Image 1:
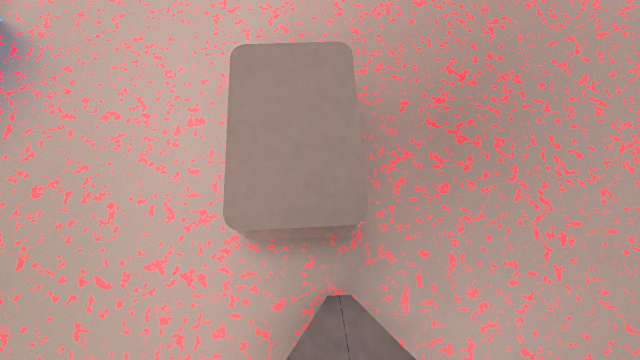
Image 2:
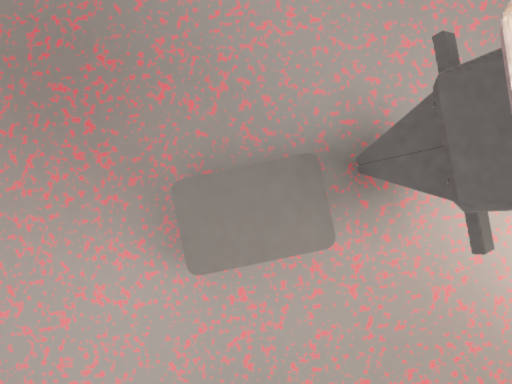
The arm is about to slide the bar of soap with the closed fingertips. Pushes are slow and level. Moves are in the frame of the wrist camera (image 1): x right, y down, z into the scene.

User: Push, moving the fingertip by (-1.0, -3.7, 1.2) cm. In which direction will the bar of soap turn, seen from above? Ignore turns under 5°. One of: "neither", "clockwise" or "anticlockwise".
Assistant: neither
